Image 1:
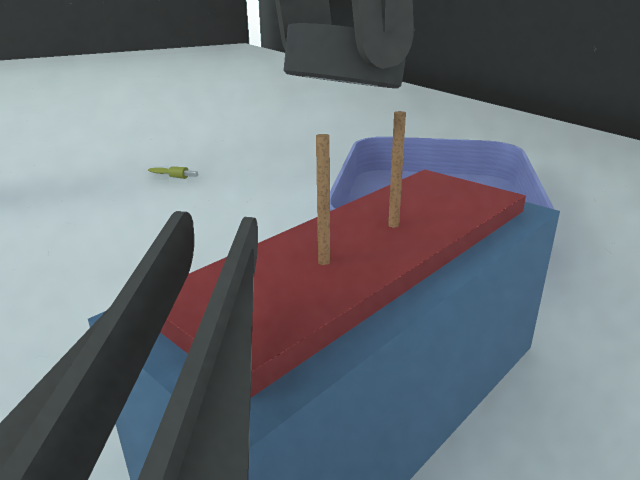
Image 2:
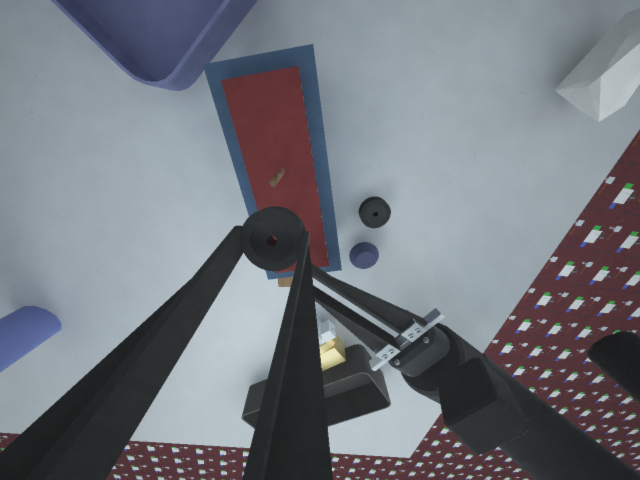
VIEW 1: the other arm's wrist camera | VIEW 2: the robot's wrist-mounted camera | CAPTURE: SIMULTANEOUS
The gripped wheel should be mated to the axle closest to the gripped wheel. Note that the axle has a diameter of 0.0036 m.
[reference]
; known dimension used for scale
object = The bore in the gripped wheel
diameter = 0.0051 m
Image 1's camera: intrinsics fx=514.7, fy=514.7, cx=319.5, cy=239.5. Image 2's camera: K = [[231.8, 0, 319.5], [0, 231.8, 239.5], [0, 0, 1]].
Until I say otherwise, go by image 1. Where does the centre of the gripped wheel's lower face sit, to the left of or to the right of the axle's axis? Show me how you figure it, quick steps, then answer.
Leading end at [342, 81], axle at [322, 135]
Gap along the axis ≈ 12.5 mm
Pushed straight on, it lands at [341, 127]
Its miss has a component of 19.1 px to the right
Scale that way ≈ 3.7 px/mm
Offset = 19.1 / 3.7 = 5.2 mm
Answer: right
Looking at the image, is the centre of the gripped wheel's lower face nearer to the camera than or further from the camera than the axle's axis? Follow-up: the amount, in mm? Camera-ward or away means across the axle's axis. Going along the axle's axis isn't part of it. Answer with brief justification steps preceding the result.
Image 1: leading end at [342, 81], axle at [322, 135]
Image 2: leading end at [277, 235], axle at [286, 240]
Let g be the gap along the axis, d the offset away from image 1's camera, and s the offset to the right in image 1
s ≈ 5.2 mm
In image 1 it looks 14.1 mm out along the axis: 0.96 g + 0.27 d - 0.01 s = 14.1
In image 2 it looks -5.4 mm across the axis (right is positive): -0.92 d + 0.38 s = -5.4
Solving: g = 12.5 mm, d = 8.0 mm
Answer: further, 8.0 mm
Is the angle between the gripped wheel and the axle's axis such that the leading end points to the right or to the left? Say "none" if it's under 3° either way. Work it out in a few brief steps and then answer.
Leading end at [342, 81]
10 mm back along its center line: [347, 41]
If it were straight, that would be at [342, 41]
The difference has a component of 5.2 px to the right
At about 3.86 px/mm, that's 5.2 / 3.86 = 1.3 mm
Its tail end leans asin(1.3 / 10) = 7° that way, so its leading end points to the left
Answer: left
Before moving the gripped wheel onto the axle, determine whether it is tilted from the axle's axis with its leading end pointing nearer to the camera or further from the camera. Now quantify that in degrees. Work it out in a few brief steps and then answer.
If it were straight, the gripped wheel would be seen about 80° from end-on
It's seen about 91° from end-on
Its tail end leans 91 - 80 = 11° further from the camera, so its leading end points nearer to the camera
Answer: nearer, 11°
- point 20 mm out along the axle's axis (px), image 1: [321, 55]
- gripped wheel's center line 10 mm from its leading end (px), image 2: [272, 240]
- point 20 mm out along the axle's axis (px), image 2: [282, 257]
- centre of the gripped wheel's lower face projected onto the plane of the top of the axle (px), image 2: [280, 226]
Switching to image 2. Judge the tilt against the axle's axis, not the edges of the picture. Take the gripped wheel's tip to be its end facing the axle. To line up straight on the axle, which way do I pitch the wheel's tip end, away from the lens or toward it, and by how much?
Toward the lens, 11°
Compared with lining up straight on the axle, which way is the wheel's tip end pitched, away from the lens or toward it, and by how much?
Away from the lens, 11°
